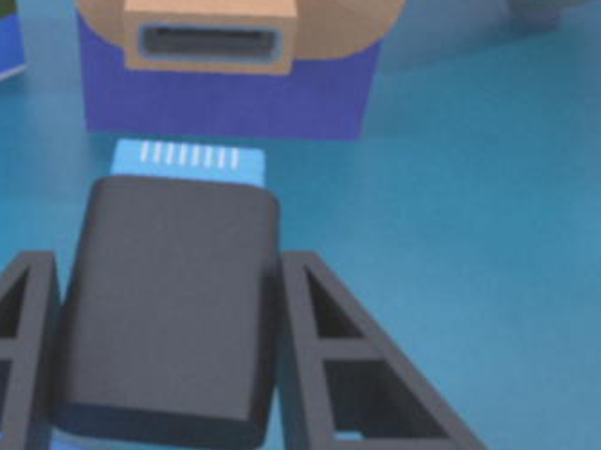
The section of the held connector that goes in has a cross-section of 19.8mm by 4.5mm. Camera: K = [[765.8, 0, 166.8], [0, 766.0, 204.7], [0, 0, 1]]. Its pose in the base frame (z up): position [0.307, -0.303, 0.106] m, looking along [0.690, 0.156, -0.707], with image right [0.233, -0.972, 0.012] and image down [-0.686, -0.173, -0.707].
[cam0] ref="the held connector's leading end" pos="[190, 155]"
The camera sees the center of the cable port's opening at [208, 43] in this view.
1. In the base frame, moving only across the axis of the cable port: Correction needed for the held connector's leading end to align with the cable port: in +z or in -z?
+z
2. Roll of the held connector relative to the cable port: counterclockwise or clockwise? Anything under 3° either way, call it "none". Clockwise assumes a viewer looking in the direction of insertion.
none
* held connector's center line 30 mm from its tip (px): [165, 350]
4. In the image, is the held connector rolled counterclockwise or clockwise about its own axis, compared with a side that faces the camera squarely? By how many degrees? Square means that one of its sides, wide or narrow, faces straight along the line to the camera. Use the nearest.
counterclockwise, 4°
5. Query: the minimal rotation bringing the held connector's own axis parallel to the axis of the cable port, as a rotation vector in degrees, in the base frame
[-1, 5, 4]
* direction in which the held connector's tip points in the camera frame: [0.11, -0.76, 0.64]
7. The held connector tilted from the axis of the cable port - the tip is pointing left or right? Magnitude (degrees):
right, 4°
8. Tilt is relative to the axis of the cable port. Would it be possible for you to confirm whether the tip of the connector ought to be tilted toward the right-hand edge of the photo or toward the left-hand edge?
It ought to be tilted toward the left-hand edge.
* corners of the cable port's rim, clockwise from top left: [140, 26], [278, 31], [274, 60], [141, 55]
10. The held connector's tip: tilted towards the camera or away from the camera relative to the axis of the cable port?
towards
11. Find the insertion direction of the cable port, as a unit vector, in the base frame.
[0.98, 0.19, 0.00]
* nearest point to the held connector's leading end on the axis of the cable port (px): [207, 132]
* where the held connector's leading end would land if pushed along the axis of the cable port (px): [194, 65]
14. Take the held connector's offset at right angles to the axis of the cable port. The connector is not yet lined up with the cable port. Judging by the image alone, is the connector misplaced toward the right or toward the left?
Toward the left
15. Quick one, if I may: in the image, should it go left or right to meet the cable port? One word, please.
right
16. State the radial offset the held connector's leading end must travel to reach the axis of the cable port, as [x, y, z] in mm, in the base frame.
[0.4, -2.0, 4.1]
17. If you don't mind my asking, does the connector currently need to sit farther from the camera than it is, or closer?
closer
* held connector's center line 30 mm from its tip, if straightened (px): [183, 339]
